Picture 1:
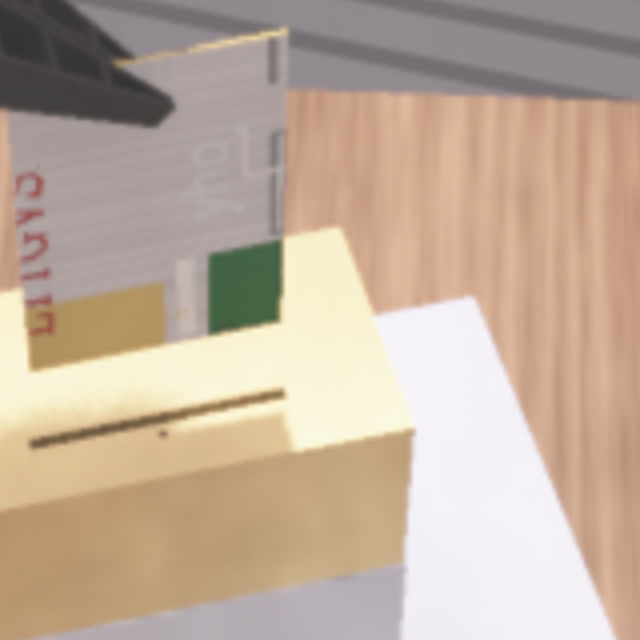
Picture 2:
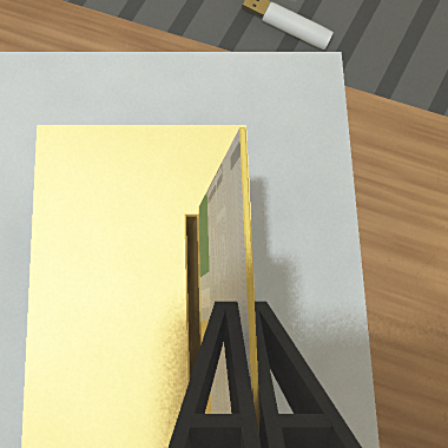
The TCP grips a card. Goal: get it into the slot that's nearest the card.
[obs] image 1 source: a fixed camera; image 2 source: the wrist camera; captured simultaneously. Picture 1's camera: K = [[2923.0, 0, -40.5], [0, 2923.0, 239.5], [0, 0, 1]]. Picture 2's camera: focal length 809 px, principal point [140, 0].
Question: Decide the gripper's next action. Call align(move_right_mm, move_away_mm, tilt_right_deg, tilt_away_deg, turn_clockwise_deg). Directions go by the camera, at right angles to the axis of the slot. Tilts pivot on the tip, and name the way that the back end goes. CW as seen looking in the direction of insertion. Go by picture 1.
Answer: align(-0.1, 0.5, 0, 0, 0)
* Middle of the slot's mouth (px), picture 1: [157, 417]
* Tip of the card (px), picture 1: [156, 347]
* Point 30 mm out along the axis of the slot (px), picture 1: [155, 329]
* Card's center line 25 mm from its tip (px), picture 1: [153, 269]
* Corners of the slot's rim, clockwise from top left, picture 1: [28, 437], [282, 386], [286, 397], [31, 448]
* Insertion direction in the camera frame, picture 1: [0.07, 0.65, 0.75]
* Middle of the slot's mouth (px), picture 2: [194, 329]
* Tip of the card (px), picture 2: [203, 330]
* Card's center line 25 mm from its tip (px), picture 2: [212, 332]
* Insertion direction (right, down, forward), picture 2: [0.00, 0.37, 0.93]
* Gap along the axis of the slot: 24.8 mm
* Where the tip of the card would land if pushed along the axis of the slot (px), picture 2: [196, 329]
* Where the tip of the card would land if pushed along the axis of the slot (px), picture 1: [158, 419]
